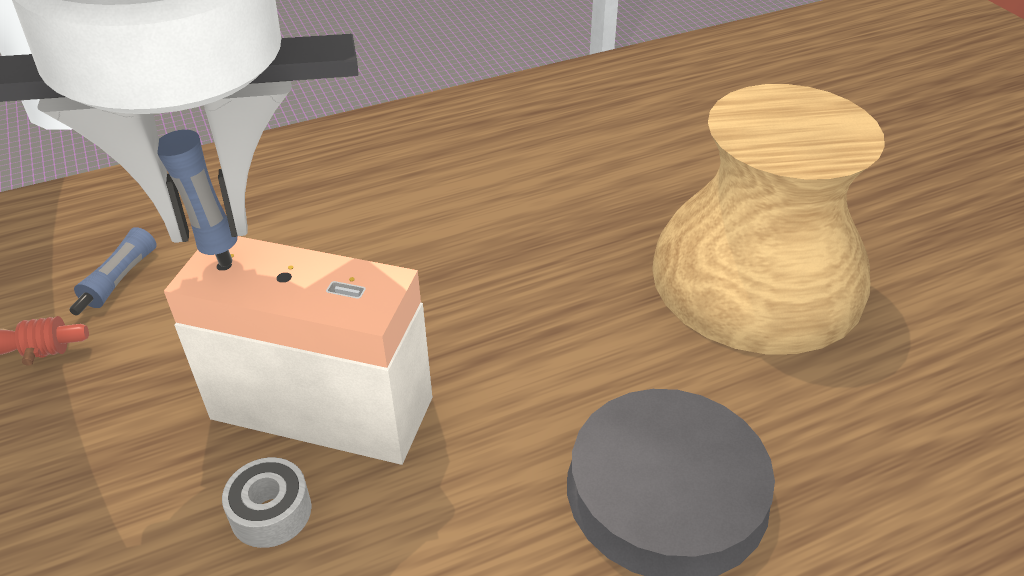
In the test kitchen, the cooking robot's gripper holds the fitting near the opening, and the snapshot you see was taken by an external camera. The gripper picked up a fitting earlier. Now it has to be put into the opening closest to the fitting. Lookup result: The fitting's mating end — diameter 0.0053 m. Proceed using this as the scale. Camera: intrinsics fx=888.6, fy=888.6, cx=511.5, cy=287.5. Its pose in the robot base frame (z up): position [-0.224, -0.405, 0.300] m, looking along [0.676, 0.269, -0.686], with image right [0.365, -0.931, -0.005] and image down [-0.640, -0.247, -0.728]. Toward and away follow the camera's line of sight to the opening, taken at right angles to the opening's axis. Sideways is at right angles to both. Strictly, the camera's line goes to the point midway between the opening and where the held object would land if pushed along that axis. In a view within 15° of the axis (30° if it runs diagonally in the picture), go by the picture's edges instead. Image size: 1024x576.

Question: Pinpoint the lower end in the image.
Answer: x=226, y=262
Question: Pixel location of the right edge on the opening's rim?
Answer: x=231, y=263
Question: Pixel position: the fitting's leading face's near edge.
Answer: x=227, y=266
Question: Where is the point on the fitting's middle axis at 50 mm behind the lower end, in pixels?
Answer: x=182, y=156
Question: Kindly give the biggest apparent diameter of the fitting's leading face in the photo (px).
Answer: 12 px
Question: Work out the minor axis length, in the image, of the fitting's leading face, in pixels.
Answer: 7 px
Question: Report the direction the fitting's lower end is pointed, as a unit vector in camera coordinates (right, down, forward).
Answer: [0.07, 0.71, 0.70]
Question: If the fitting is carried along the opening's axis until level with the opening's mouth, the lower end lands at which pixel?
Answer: x=226, y=263
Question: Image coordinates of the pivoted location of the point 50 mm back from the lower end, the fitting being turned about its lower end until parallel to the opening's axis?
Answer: x=193, y=154
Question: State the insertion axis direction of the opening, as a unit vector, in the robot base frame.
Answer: [0.00, 0.00, -1.00]
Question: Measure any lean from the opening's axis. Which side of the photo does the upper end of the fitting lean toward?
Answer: The left.
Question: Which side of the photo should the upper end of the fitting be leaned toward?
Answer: The right.
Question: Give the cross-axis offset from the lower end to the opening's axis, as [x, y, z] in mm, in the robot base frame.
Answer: [-1.3, 0.1, 0.0]
